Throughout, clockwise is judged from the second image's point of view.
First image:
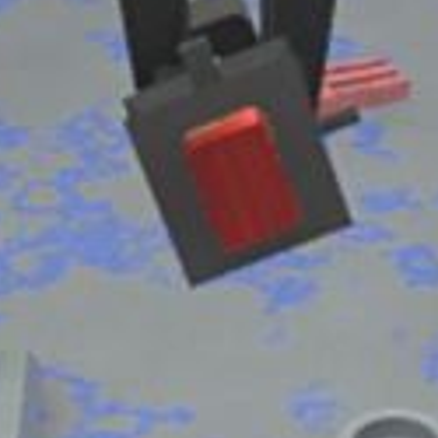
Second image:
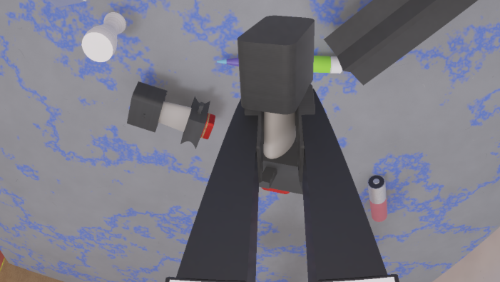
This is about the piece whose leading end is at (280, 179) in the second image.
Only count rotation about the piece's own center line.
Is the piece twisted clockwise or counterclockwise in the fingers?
clockwise
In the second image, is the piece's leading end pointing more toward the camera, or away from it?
away
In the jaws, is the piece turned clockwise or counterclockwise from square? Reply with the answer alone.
clockwise
